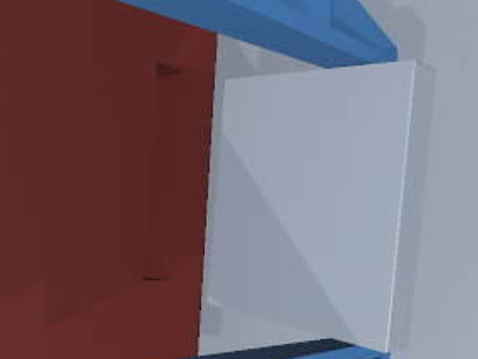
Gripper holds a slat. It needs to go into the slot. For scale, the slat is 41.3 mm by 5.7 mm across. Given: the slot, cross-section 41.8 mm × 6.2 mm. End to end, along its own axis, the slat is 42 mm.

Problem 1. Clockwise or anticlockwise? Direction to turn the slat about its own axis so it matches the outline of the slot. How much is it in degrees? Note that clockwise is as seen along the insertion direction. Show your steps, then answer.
Across its leading end, its midline runs from (219, 302) to (237, 83)
Matched to the slot, that would run from (215, 302) to (240, 84)
So it's rolled about 2° anticlockwise
=> 2 deg clockwise
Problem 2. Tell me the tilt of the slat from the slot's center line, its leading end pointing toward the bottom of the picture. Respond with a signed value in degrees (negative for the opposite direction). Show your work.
Leading end at (228, 193)
30 mm back along its center line: (348, 204)
If it were straight, that would be at (350, 187)
The difference has a component of 16.0 px toward the bottom of the picture
At about 6.38 px/mm, that's 16.0 / 6.38 = 2.5 mm
Its rear end leans asin(2.5 / 30) = 5° that way, so its leading end points toward the top of the picture
=> -5
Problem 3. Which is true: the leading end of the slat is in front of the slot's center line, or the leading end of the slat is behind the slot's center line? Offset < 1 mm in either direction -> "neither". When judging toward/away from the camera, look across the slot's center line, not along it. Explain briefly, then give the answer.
Leading end at (228, 193), slot at (165, 172)
Gap along the axis ≈ 12.9 mm
Pushed straight in, it lands at (187, 195)
Its miss has a component of 19.5 px away from the viewer
Scale that way ≈ 4.46 px/mm
Offset = 19.5 / 4.46 = 4.4 mm
=> behind
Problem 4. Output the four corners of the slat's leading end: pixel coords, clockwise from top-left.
(224, 79), (249, 87), (231, 301), (206, 303)
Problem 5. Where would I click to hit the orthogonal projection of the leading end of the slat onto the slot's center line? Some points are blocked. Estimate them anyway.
(206, 169)
